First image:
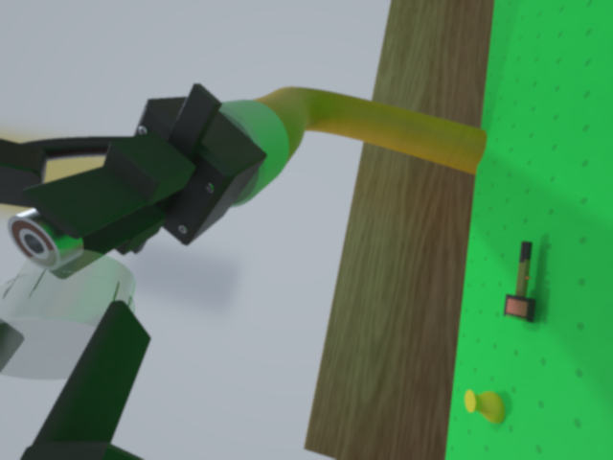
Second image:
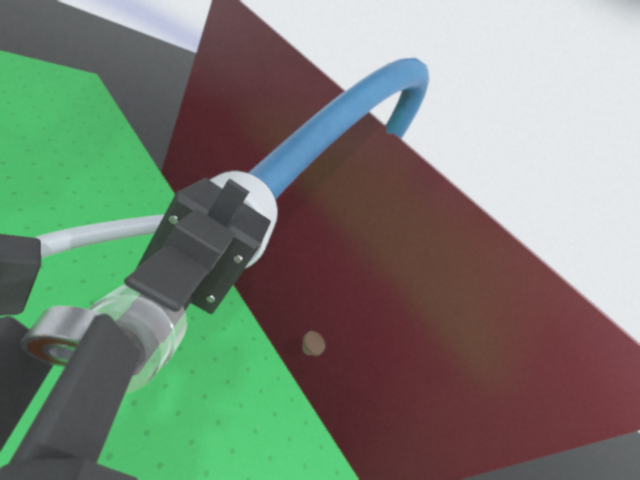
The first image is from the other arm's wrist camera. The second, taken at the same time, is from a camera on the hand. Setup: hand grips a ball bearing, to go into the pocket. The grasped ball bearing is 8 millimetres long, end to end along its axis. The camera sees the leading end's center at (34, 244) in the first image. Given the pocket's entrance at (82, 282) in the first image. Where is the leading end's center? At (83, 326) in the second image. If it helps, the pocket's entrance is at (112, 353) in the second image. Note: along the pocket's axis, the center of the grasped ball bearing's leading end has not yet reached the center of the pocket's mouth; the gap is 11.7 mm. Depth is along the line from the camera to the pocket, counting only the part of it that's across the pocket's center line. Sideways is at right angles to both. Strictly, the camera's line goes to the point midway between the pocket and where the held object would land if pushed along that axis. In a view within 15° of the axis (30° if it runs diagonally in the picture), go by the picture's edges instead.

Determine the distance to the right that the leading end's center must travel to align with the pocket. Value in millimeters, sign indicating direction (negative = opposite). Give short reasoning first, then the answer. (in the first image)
Leading end at (34, 244), pocket at (82, 282)
Gap along the axis ≈ 11.7 mm
Pushed straight in, it lands at (16, 271)
Its miss has a component of 65.2 px to the left
Scale that way ≈ 3.95 px/mm
Offset = 65.2 / 3.95 = 16.5 mm
=> 16.5
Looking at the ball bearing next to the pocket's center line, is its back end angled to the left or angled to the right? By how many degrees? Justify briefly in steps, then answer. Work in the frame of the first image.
Leading end at (34, 244)
10 mm back along its center line: (63, 230)
If it were straight, that would be at (46, 224)
The difference has a component of 18.2 px to the right
At about 3.53 px/mm, that's 18.2 / 3.53 = 5.2 mm
Its back end leans asin(5.2 / 10) = 31° that way, so its leading end points to the left
=> 31° right
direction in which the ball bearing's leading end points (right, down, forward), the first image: [-0.28, 0.45, -0.85]
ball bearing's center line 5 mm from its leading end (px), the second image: (73, 342)
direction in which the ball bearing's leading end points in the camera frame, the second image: [-0.01, -0.69, 0.72]
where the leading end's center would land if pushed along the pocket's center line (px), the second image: (106, 308)
